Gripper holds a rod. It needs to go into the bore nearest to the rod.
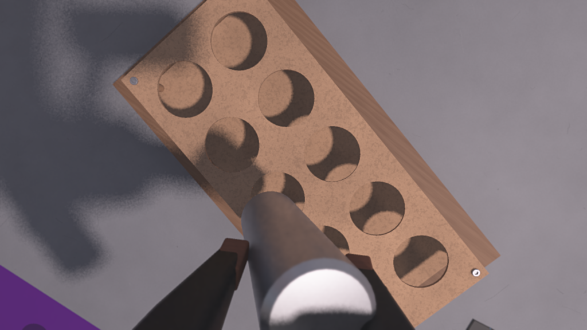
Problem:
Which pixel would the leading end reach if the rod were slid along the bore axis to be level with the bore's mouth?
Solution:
(274, 208)

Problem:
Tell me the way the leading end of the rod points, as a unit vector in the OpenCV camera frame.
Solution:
[-0.21, -0.11, 0.97]

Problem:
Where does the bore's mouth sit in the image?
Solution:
(277, 198)

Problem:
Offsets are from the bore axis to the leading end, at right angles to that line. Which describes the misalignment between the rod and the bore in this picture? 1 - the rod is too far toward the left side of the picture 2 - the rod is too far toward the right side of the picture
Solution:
1

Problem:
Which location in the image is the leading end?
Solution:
(269, 218)

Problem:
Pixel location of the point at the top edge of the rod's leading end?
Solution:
(269, 194)

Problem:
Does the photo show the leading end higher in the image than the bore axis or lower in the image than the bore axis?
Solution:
Lower

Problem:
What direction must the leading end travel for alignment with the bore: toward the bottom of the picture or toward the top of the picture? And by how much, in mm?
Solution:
5 mm up

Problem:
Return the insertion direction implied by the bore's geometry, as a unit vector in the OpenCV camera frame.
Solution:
[0.04, -0.11, 0.99]

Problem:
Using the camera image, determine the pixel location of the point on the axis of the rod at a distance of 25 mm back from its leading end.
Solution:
(277, 233)

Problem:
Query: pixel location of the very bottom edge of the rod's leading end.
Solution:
(269, 242)

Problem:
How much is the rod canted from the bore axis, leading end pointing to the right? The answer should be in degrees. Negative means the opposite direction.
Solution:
-14

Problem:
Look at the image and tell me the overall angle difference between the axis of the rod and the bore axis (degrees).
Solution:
14
